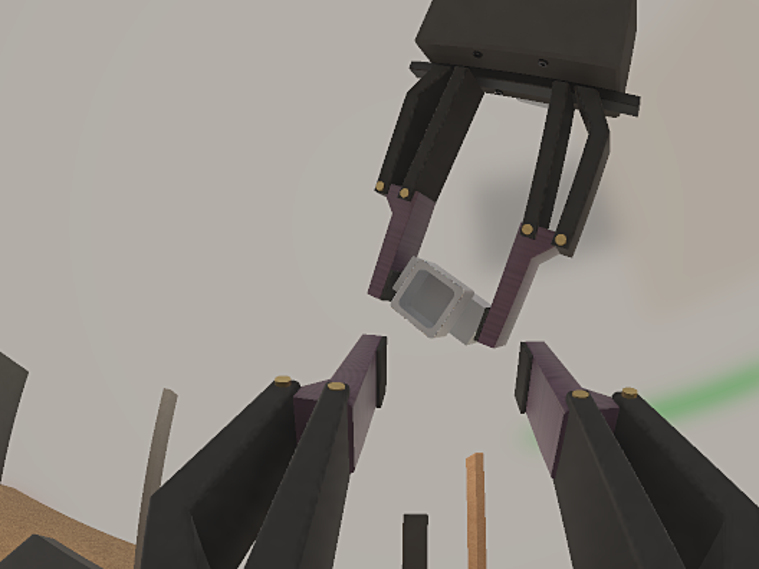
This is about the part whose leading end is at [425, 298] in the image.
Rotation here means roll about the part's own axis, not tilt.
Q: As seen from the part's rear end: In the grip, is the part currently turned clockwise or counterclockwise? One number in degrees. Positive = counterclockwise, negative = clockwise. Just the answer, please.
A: 14
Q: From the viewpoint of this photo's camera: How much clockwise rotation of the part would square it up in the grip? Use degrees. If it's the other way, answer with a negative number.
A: -14
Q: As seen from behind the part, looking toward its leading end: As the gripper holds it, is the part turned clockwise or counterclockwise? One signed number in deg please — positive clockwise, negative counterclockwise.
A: -14
